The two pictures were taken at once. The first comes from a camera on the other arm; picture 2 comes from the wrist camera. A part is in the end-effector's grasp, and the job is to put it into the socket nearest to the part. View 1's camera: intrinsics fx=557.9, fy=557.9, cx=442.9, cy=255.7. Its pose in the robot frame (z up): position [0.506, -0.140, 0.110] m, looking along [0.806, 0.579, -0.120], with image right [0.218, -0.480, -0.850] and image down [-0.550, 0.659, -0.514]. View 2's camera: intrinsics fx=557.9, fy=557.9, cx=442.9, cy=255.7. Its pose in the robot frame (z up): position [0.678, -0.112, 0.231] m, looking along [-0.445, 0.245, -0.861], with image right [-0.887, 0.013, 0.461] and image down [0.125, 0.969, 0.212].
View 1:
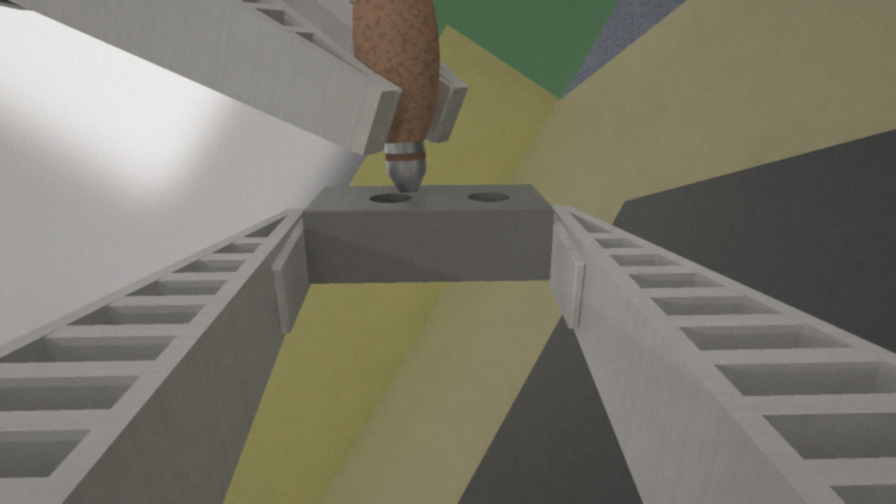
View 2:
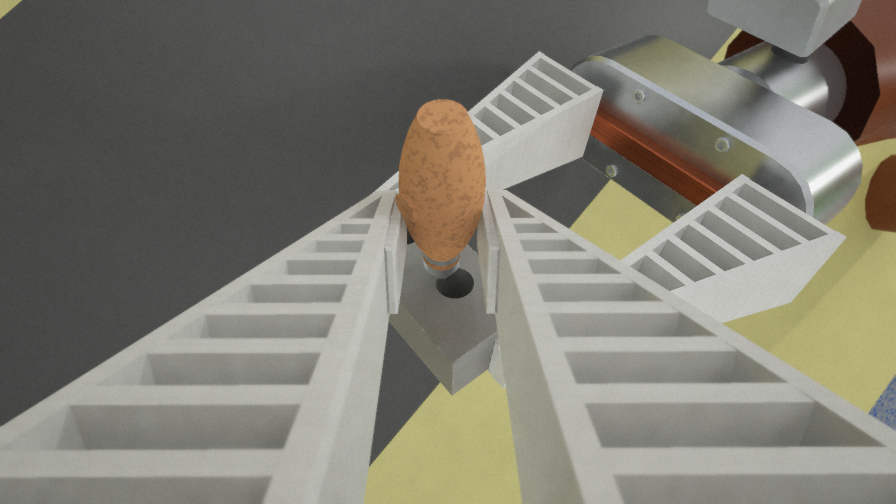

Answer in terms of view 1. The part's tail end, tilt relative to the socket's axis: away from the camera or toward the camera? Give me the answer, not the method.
Away

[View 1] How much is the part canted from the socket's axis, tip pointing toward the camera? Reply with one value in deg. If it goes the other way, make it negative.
2

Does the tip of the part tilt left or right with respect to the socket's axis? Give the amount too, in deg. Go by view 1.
Right, 3°

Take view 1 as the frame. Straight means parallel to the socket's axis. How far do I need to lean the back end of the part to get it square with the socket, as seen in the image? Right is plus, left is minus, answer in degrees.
3°

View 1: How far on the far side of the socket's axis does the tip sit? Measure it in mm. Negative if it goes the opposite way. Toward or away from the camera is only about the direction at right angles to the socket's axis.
0.9

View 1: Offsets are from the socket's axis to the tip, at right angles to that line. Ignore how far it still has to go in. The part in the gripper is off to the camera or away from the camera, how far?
Away from the camera, 0.9 mm.

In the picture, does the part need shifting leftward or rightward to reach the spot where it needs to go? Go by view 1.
It needs shifting leftward.
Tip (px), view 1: (408, 191)
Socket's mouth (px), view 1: (390, 198)
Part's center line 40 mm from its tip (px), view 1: (392, 0)
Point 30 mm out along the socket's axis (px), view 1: (385, 57)
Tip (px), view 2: (441, 272)
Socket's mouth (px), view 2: (454, 282)
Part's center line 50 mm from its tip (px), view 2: (442, 118)
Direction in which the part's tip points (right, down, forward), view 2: [-0.01, 0.58, 0.81]
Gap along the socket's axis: 1.3 mm
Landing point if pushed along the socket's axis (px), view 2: (441, 275)
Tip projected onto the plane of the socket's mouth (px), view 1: (408, 196)
